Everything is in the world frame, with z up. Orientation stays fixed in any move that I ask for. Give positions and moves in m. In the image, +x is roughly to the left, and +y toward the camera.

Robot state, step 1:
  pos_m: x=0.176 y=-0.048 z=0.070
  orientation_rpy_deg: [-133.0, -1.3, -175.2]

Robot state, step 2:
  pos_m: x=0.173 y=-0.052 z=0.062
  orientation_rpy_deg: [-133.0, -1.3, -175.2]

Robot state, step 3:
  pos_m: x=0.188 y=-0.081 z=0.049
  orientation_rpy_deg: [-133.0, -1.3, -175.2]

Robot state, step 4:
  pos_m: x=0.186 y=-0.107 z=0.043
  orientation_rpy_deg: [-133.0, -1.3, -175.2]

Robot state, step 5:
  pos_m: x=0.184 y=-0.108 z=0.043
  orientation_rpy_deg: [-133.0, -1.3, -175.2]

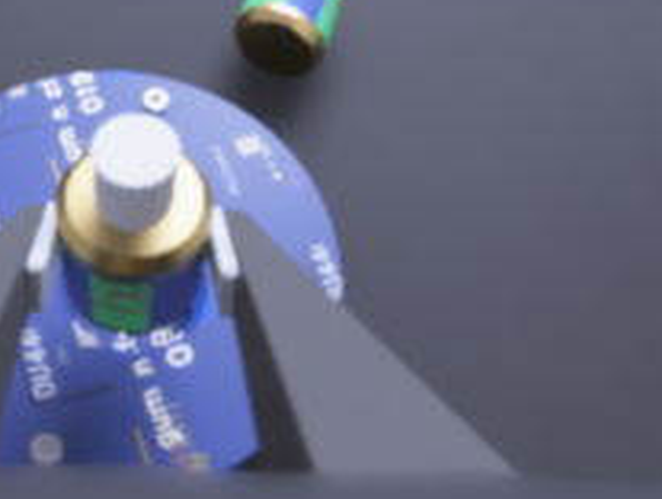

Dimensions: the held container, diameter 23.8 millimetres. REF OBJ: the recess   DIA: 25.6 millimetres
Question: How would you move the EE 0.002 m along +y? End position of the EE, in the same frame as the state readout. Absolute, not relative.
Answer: x=0.184 y=-0.106 z=0.043
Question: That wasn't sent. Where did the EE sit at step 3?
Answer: x=0.188 y=-0.081 z=0.049
